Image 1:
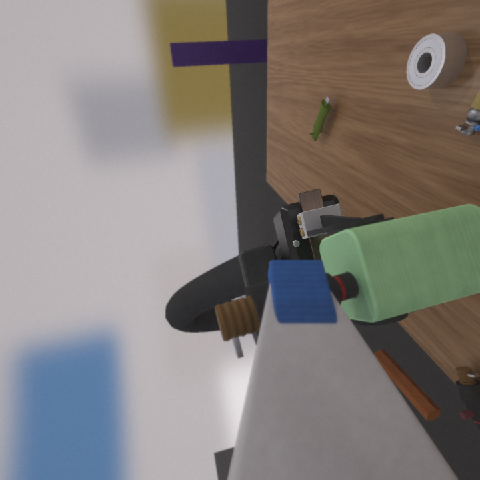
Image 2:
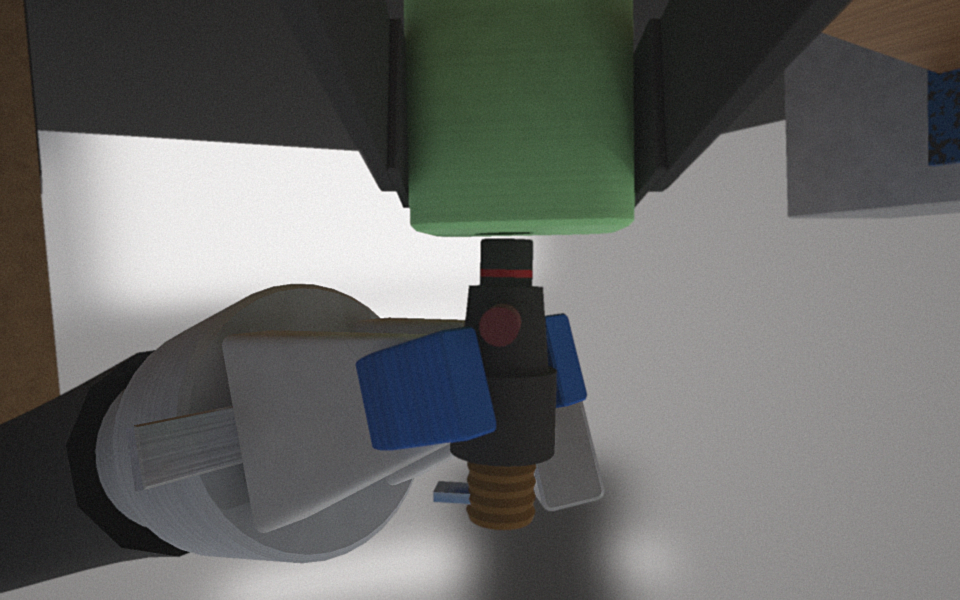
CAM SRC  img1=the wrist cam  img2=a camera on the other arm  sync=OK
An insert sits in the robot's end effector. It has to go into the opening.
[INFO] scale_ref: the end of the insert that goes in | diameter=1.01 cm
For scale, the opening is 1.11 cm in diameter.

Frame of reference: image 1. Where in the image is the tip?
[351, 284]
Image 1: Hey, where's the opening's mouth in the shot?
[350, 285]
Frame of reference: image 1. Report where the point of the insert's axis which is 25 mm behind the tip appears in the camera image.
[292, 301]
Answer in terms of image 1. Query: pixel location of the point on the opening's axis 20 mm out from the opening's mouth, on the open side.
[304, 296]
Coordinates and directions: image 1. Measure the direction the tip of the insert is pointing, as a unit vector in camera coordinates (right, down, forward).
[0.95, -0.24, 0.18]
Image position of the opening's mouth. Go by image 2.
[503, 233]
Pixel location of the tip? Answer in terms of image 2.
[506, 239]
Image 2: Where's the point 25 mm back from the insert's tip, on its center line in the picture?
[503, 370]
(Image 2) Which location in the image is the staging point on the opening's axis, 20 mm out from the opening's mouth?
[505, 341]
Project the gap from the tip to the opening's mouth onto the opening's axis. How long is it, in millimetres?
1.0 mm
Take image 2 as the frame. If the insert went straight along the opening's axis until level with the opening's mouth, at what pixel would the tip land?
[506, 234]
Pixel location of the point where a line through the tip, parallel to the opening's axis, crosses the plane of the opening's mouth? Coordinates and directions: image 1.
[353, 283]
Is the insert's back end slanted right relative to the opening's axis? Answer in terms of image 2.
no
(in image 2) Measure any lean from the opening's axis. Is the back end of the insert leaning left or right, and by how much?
Left, 2°
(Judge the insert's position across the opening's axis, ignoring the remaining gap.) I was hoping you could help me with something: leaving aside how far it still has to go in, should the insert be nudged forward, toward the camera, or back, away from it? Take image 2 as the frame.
forward
